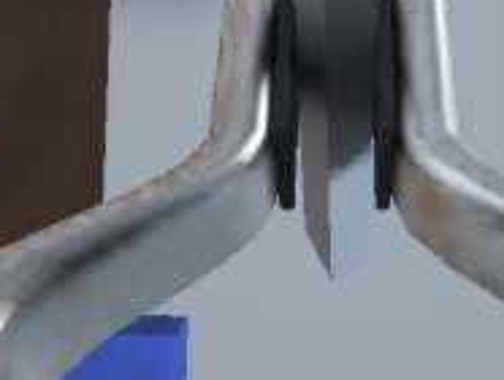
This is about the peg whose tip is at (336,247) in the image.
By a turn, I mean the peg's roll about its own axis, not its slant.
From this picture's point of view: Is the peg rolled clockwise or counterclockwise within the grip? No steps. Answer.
Counterclockwise
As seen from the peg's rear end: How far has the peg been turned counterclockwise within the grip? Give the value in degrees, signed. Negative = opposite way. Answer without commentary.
25
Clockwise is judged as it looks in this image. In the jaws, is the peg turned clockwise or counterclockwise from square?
Counterclockwise
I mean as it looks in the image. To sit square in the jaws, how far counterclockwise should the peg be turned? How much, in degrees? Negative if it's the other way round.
-25
